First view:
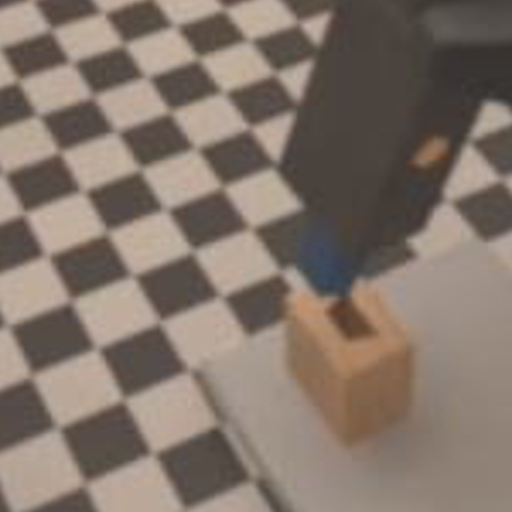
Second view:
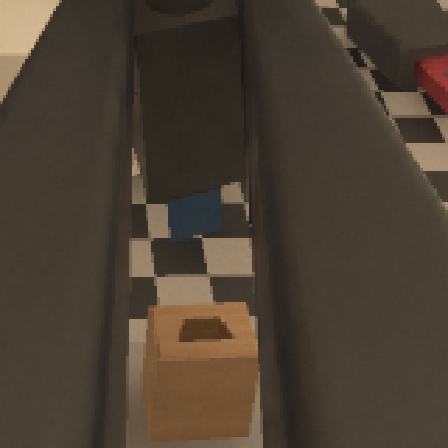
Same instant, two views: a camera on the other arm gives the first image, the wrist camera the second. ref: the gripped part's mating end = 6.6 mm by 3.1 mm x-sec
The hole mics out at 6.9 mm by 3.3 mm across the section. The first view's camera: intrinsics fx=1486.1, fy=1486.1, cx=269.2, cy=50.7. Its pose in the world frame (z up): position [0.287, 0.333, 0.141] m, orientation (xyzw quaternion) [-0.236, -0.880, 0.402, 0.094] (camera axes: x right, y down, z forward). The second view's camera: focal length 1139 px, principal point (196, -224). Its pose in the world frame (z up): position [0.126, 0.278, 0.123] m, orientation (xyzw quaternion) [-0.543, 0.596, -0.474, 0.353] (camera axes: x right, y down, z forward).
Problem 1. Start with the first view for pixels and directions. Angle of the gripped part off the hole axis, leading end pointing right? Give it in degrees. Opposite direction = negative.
-15
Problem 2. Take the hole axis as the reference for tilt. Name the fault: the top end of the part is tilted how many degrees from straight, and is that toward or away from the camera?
2 degrees toward the camera
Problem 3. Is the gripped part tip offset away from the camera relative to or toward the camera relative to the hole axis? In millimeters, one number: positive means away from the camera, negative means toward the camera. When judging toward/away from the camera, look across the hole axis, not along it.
-3.8
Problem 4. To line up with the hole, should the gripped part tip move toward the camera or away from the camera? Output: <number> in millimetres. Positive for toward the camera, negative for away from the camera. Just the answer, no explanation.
-3.8
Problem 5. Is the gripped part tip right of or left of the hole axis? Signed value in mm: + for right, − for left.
-3.2
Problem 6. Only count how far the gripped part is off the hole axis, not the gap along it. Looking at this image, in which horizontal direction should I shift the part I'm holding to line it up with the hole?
To the right.
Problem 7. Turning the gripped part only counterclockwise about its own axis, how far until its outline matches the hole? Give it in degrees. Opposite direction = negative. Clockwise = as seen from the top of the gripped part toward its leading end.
-6
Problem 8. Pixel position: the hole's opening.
(348, 318)
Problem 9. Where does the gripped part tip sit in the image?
(317, 277)
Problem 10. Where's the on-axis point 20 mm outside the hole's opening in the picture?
(351, 185)
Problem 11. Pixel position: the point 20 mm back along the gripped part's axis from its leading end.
(374, 140)
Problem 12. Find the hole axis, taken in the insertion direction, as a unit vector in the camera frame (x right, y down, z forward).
[0.02, 0.75, 0.66]
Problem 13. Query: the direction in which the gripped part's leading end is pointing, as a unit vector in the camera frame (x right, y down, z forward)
[-0.23, 0.71, 0.67]
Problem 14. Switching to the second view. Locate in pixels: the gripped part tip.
(193, 226)
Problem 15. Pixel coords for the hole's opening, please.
(203, 328)
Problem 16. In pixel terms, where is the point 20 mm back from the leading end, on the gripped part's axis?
(187, 108)
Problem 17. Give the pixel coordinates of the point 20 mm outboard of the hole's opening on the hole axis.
(220, 189)
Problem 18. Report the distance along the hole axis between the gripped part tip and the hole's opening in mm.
11.0 mm
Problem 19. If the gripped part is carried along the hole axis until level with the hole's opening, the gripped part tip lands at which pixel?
(184, 299)
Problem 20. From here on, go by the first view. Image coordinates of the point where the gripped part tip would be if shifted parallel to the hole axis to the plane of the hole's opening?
(318, 347)
